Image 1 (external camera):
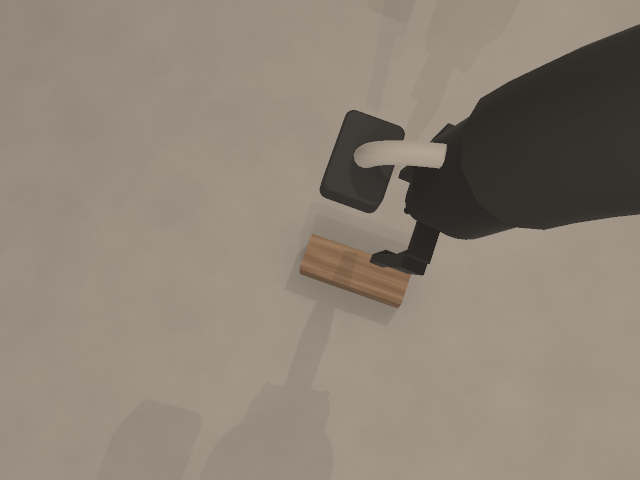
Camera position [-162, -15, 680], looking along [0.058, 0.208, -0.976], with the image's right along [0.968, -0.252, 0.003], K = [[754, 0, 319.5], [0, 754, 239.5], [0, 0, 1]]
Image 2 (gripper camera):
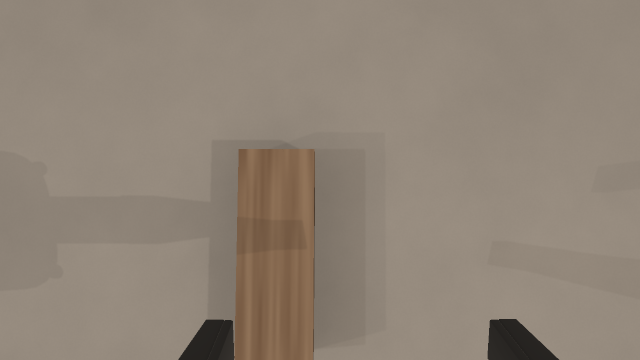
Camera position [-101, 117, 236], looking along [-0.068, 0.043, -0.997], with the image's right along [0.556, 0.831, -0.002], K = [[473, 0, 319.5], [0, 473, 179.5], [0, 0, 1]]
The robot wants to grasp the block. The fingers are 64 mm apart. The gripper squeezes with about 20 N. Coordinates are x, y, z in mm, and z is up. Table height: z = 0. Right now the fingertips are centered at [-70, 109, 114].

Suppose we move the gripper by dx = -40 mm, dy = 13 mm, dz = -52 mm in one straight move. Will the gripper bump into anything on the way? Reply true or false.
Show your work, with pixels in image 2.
Path of the gripper's tip: [360, 338] to [318, 190]
Height above the table: 114 mm to 62 mm
Nothing is in the way.
Answer: false
